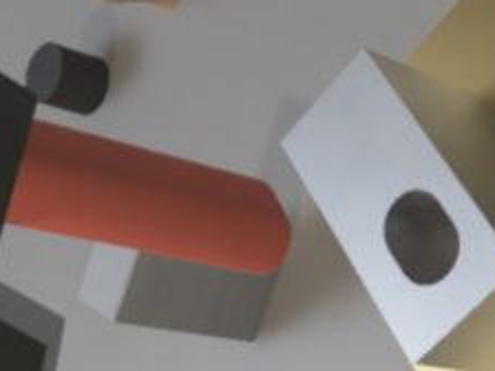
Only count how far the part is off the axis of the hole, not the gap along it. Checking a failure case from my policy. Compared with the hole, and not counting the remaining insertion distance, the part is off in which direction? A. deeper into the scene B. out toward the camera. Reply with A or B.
A
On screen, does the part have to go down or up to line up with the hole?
Up
